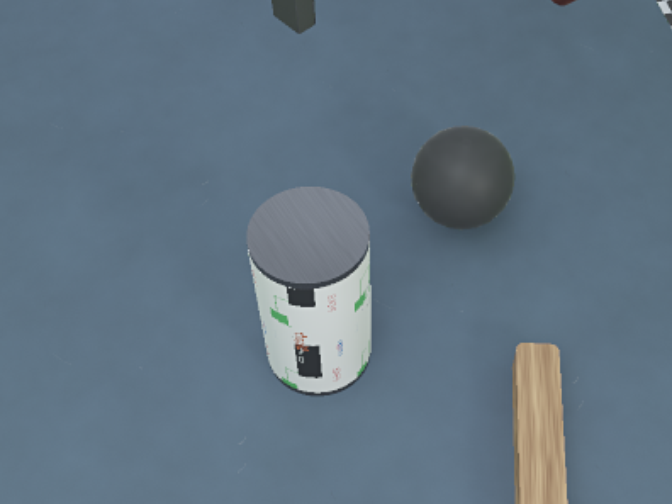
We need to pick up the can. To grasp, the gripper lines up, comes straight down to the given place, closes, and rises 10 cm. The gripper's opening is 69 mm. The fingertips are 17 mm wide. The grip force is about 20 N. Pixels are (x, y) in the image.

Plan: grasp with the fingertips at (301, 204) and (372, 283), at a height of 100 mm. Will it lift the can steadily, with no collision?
Yes.
